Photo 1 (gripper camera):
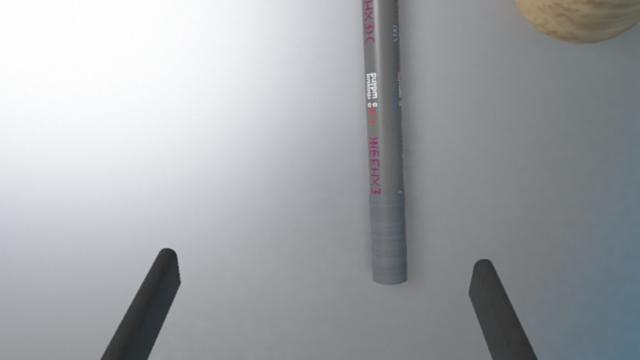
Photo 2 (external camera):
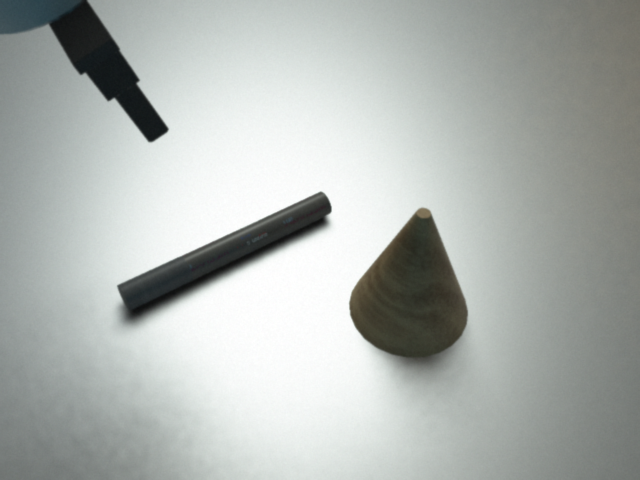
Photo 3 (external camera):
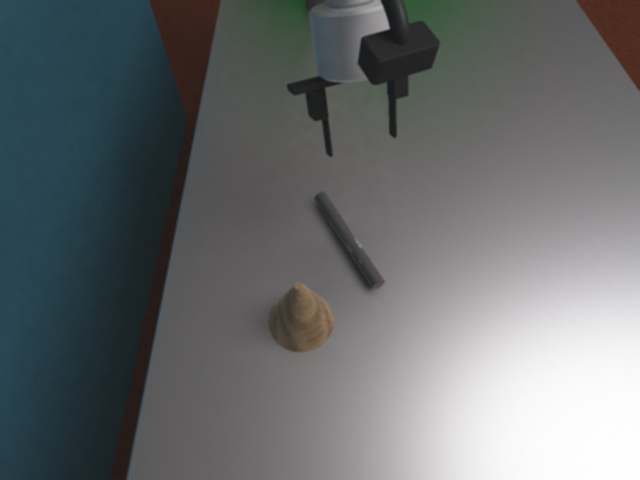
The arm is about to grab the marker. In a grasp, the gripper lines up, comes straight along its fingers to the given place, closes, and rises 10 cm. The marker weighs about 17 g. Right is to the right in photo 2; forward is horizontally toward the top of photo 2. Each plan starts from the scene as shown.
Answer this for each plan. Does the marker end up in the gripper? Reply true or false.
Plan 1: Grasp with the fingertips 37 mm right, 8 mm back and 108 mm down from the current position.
true
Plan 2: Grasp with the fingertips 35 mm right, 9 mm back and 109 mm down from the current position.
true
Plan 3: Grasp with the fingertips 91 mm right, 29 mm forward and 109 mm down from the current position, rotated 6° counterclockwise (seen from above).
true
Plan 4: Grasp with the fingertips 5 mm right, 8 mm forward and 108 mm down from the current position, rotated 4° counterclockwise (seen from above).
false
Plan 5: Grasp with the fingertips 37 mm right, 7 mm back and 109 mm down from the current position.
true
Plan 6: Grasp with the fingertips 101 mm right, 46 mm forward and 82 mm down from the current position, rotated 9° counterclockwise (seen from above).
false
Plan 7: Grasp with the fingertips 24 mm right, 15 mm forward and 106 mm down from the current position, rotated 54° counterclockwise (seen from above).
false
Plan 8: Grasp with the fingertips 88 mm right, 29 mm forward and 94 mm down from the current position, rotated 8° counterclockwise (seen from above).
false
